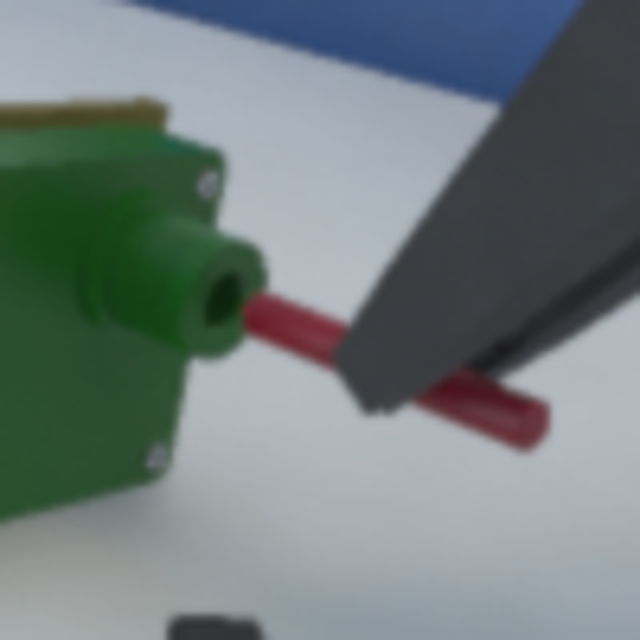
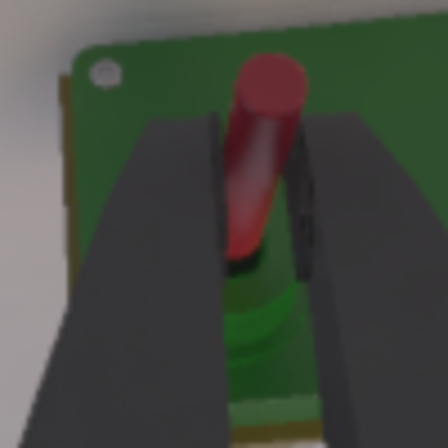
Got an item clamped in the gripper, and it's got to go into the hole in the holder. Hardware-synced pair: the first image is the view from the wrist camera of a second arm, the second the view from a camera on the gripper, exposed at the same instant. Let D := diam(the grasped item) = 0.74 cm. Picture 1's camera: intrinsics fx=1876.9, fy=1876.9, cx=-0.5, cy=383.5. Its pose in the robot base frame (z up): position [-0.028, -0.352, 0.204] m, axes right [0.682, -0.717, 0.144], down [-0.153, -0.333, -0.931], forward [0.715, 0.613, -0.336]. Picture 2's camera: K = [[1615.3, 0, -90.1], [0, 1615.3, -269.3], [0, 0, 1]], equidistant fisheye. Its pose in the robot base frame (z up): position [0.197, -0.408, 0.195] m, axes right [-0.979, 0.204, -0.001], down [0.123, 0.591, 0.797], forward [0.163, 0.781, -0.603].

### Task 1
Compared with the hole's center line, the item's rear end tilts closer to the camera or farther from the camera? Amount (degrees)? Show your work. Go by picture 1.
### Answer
Tip at (257, 313)
30 mm back along its center line: (420, 380)
If it were straight, that would be at (426, 383)
The difference has a component of 6.8 px closer to the camera
At about 3.62 px/mm, that's 6.8 / 3.62 = 1.9 mm
Its rear end leans asin(1.9 / 30) = 4° that way, so its tip points farther from the camera
Answer: 4 degrees closer
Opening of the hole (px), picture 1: (226, 301)
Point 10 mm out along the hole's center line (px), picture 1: (278, 323)
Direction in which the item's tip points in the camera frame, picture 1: [-0.64, -0.33, 0.69]
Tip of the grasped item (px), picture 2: (233, 231)
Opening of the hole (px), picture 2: (232, 245)
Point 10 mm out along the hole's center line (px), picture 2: (234, 220)
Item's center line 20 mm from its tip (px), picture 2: (247, 179)
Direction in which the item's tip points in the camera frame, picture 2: [0.10, 0.58, 0.81]
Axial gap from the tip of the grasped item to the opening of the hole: 6.0 mm
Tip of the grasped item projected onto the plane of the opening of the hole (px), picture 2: (231, 246)
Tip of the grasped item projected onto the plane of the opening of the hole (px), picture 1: (226, 301)

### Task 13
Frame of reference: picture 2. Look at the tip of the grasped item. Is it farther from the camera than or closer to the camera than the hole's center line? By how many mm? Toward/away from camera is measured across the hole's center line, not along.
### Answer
0.1 mm closer
